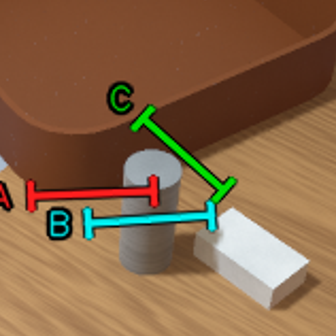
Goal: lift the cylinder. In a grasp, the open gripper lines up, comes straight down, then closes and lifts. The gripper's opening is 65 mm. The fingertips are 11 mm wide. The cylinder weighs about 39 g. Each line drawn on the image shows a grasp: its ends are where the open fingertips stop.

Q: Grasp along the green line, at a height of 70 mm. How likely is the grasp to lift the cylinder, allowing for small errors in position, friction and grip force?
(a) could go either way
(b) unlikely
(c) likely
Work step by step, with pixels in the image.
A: Open fingertips: (143, 118) and (223, 190)
Way in: clear.
Between the pads: nothing. They close 5 mm short of it.
Answer: b
